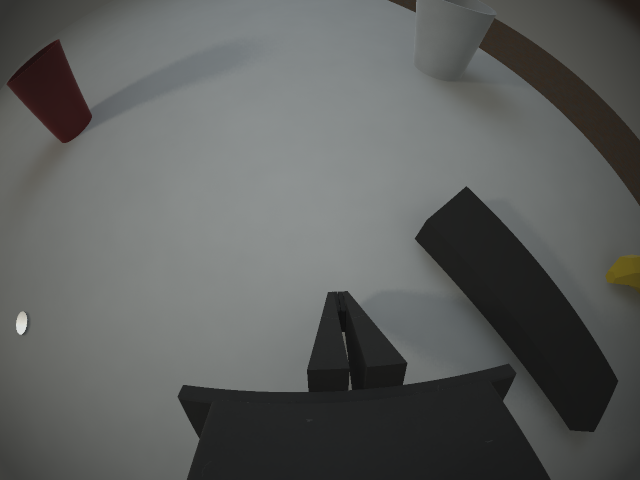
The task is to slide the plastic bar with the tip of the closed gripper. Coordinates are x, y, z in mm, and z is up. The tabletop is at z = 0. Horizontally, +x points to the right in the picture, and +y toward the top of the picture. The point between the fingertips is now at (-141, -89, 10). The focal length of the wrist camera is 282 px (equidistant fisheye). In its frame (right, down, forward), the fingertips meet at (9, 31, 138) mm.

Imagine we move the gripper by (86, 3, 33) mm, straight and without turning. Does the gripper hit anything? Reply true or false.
false
